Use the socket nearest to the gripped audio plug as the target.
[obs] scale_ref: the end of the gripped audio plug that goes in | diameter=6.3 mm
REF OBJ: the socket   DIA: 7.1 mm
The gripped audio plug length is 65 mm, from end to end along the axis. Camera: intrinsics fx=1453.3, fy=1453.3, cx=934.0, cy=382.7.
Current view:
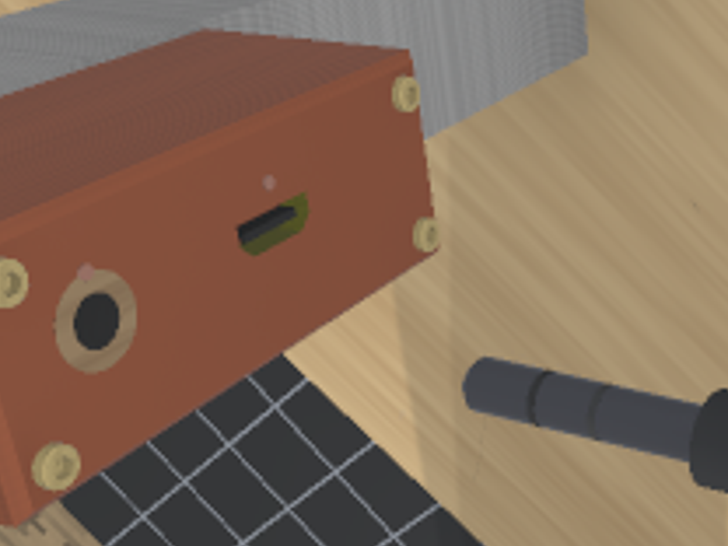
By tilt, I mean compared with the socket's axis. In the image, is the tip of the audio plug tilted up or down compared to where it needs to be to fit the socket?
up
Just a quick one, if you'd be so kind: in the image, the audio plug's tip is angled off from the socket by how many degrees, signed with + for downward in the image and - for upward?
-4°
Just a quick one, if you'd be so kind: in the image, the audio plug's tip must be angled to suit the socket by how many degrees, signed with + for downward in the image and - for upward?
+4°
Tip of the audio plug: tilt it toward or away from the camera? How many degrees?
Toward, 5°
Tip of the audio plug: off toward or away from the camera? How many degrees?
Away, 5°
